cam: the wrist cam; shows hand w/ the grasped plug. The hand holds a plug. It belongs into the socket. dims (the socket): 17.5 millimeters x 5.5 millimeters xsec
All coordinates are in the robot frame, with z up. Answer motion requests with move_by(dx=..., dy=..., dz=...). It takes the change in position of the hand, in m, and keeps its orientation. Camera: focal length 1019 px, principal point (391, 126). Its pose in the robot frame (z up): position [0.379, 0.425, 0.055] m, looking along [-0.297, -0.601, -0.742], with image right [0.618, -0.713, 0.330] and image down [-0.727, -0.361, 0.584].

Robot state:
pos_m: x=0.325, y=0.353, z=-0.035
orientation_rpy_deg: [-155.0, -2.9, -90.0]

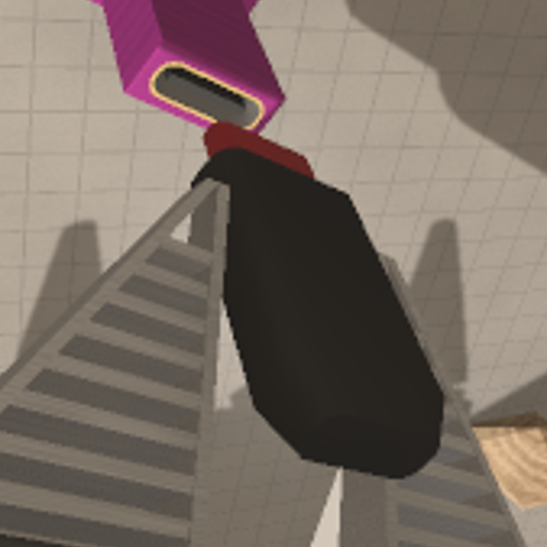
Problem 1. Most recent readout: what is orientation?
[-155.0, -2.9, -90.0]
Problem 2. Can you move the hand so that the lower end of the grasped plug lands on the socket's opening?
move_by(dx=-0.003, dy=0.003, dz=-0.014)
